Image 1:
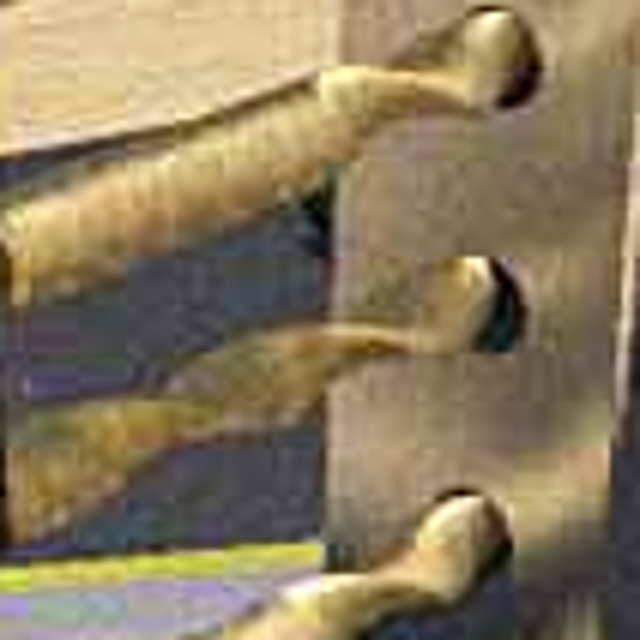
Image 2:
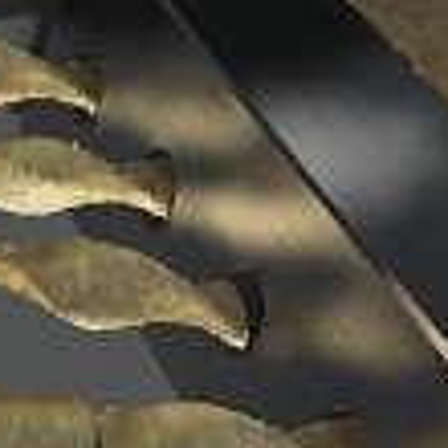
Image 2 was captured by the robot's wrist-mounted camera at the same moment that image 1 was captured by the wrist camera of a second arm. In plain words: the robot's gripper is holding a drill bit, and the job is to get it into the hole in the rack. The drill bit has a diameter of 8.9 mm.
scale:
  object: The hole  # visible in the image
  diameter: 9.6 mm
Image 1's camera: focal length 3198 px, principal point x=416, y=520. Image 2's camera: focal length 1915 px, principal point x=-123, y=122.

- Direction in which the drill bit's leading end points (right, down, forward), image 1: [0.66, -0.31, 0.68]
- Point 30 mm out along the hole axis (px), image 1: x=284, y=404
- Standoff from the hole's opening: 1.4 mm
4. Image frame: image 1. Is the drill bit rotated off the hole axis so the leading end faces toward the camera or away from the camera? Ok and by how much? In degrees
Toward, 6°
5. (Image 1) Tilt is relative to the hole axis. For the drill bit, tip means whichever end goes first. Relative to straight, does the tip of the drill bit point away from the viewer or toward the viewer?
toward
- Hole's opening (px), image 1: x=482, y=305
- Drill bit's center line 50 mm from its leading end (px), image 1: x=67, y=463
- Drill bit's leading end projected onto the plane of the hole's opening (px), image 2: x=243, y=314
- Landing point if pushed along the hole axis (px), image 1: x=481, y=294
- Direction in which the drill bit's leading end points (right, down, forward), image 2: [0.90, 0.21, 0.38]
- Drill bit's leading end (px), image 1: x=472, y=299
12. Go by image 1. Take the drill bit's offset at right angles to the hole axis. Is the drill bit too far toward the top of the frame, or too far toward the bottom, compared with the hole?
Too far toward the top
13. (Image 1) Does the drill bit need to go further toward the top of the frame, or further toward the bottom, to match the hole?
Further toward the bottom
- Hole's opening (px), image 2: x=239, y=310
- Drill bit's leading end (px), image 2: x=232, y=313
